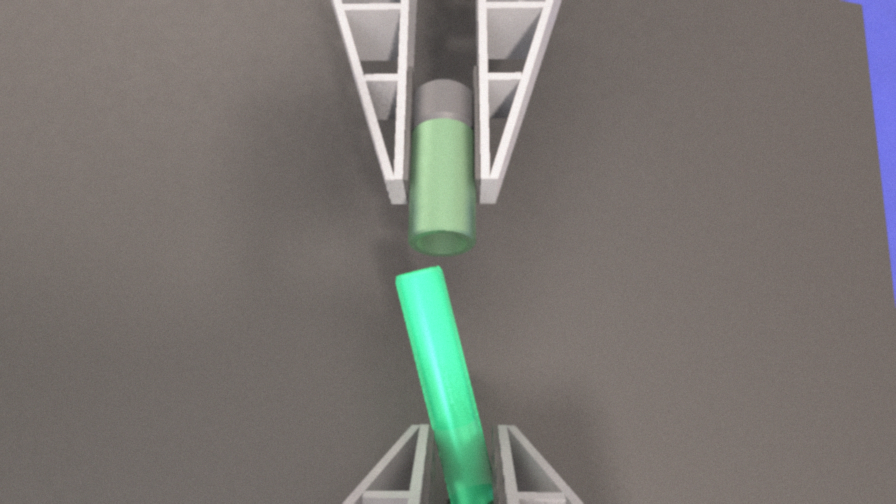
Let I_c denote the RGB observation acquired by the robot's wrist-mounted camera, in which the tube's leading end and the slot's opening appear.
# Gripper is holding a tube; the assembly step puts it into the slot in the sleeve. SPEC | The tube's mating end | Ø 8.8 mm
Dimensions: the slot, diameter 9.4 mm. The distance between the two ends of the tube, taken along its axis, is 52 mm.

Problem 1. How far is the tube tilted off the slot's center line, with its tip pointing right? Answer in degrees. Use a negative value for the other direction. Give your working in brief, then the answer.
Tip at x=417, y=271
30 mm back along its center line: x=457, y=428
If it were straight, that would be at x=412, y=441
The difference has a component of 45.1 px right
At about 5.73 px/mm, that's 45.1 / 5.73 = 7.9 mm
Its rear end leans asin(7.9 / 30) = 15° that way, so its tip points left
So: -15

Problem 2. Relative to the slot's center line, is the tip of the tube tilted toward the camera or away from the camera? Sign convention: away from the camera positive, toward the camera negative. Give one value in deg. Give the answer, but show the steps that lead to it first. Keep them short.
If it were straight, the tube would be seen about 68° from end-on
It's seen about 92° from end-on
Its rear end leans 92 - 68 = 24° away from the camera, so its tip points toward the camera
So: -24
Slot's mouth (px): x=441, y=244
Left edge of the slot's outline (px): x=416, y=243
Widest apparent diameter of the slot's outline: 50 px
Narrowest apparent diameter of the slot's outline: 21 px
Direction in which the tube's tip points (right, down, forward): [-0.24, -0.97, -0.02]
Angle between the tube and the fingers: 78°
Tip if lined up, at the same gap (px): x=441, y=271
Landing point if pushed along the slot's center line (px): x=418, y=243
